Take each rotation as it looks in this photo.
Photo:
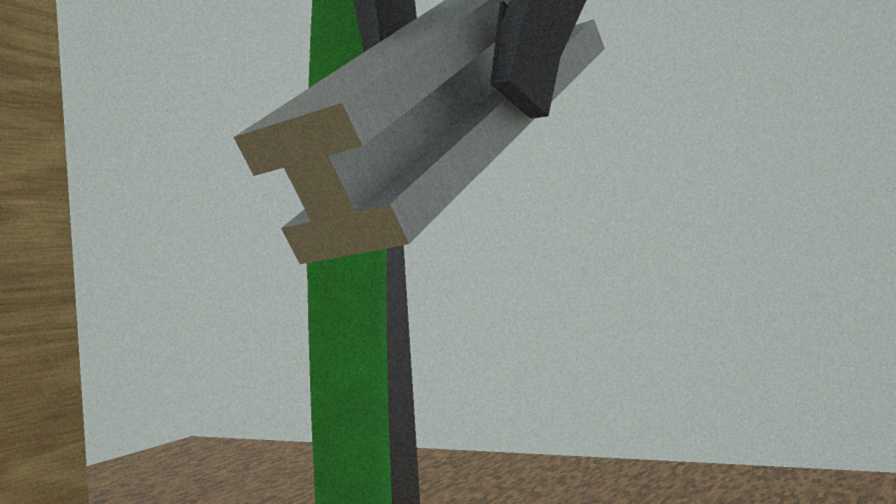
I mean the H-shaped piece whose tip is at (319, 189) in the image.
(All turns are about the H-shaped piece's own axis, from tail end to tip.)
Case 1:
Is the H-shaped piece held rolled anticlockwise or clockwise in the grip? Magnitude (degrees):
6° anticlockwise
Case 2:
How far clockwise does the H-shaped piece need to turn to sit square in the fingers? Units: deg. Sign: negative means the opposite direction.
6
